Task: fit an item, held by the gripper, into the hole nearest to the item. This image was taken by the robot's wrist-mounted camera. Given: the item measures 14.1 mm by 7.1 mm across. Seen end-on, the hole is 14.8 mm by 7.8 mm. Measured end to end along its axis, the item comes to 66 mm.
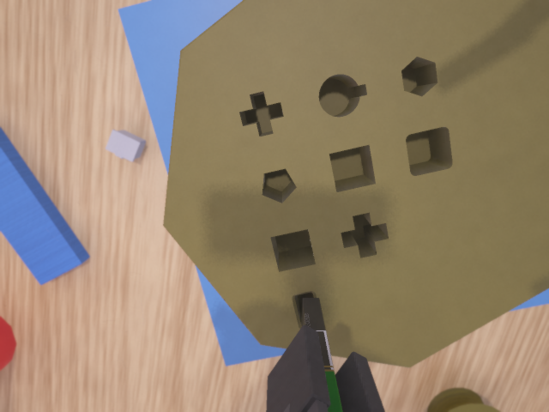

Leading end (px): x=310, y=313
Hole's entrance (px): x=307, y=310
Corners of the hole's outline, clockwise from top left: x=294, y=296, x=312, y=293, x=319, y=324, x=301, y=328
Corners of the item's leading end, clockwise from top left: x=302, y=297, x=319, y=297, x=319, y=329, x=302, y=329
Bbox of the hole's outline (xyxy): [294, 293, 319, 328]
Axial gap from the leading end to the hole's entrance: 1.7 mm
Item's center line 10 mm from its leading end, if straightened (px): x=312, y=326
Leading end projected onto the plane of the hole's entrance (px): x=310, y=311

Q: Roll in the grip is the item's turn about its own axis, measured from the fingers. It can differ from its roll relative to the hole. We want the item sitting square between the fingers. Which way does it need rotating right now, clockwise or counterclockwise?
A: It needs rotating clockwise, by 32°.

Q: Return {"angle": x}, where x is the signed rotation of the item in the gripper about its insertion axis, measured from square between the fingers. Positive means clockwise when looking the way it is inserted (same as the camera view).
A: {"angle": -32}

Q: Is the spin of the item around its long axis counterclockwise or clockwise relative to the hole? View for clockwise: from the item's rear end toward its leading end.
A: Clockwise

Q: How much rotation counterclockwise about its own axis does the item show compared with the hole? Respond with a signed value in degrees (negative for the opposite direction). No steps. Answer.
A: -12

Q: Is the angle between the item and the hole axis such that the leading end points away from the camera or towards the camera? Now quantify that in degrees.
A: 3° away

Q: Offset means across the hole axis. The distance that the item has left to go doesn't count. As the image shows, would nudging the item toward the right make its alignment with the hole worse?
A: Yes

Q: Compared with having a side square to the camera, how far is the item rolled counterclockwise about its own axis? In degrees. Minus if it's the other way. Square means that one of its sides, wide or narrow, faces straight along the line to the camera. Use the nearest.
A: -8

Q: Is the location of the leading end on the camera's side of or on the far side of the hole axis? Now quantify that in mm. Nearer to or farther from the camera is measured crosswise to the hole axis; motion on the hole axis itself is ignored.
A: 0.5 mm to the far side
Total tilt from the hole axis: 3°
